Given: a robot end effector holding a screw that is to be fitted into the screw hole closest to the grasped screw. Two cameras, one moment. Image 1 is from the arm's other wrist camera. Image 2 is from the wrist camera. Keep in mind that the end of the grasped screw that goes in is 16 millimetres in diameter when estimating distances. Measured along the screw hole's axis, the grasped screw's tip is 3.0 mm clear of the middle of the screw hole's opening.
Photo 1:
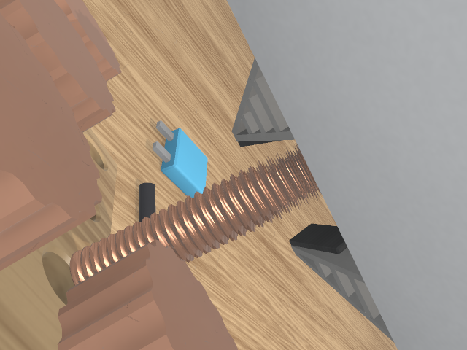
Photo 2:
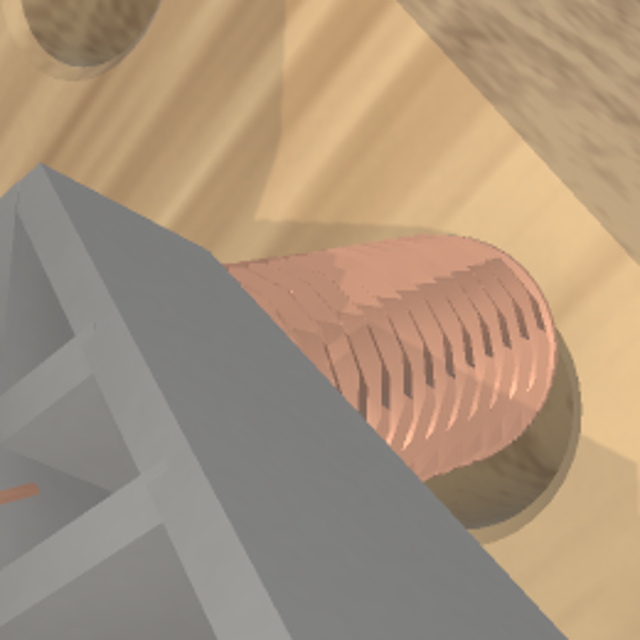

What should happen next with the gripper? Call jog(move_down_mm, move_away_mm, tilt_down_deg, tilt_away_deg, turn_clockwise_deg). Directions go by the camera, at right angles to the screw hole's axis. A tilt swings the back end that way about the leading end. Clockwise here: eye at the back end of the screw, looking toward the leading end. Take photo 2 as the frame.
jog(4.2, 2.0, -4, 5, 0)
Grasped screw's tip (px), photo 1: (86, 278)
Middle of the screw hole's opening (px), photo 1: (66, 278)
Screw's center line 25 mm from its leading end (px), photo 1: (168, 238)
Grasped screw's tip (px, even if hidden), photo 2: (446, 350)
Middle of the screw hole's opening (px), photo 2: (448, 412)
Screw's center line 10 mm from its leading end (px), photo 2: (372, 368)
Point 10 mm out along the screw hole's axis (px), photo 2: (365, 423)
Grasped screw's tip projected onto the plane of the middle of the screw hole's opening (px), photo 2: (470, 348)
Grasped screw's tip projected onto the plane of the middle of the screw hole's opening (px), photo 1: (76, 284)
